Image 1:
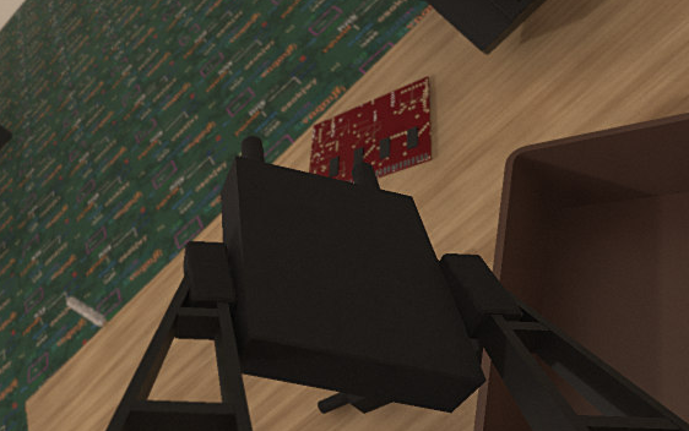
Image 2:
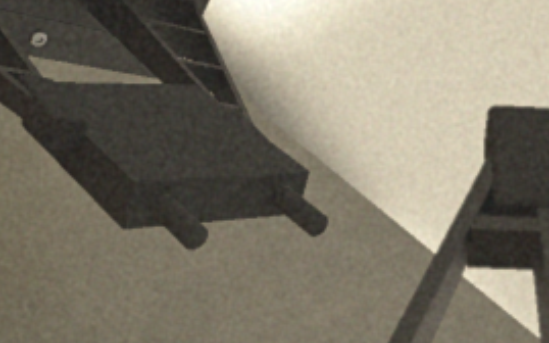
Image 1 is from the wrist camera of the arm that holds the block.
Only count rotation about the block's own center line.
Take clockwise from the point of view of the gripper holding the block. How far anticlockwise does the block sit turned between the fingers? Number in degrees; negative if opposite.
-9
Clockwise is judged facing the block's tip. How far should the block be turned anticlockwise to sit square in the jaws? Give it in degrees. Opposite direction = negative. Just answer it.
-9
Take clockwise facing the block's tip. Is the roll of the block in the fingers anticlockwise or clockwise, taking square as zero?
anticlockwise
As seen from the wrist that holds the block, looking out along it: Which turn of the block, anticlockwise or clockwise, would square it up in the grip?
anticlockwise
